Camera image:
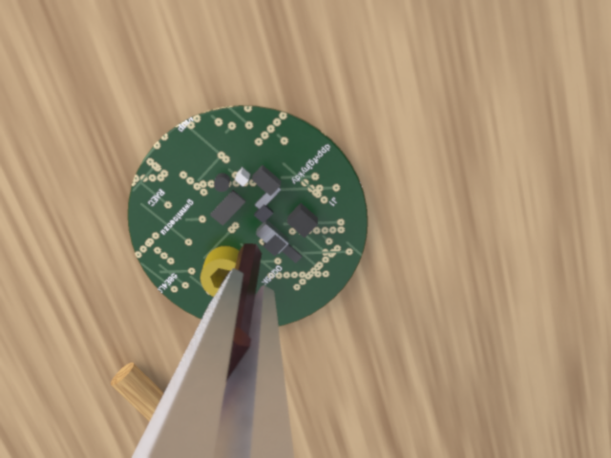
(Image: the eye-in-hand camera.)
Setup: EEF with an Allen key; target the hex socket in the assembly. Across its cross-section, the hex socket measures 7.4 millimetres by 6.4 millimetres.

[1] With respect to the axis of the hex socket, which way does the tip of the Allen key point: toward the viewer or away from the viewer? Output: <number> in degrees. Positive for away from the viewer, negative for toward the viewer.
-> 1
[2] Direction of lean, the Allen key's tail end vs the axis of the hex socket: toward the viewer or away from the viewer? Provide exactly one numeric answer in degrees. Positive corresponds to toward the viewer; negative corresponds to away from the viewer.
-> 1
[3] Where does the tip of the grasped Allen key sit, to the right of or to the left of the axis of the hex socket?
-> Right
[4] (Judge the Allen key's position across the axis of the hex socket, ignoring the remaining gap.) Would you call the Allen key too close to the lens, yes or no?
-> Yes
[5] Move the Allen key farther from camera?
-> Yes
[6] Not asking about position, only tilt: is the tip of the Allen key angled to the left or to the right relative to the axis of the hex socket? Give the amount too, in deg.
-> 1° right
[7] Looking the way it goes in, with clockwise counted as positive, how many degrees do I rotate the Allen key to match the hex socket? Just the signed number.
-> +11
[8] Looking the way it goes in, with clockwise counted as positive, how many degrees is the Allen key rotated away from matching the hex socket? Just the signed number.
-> -11
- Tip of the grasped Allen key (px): (250, 252)
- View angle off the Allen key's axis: 23°
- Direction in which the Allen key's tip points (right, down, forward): [0.00, -0.36, 0.93]
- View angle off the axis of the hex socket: 27°
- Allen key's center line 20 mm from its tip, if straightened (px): (244, 285)
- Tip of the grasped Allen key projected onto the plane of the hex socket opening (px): (250, 250)
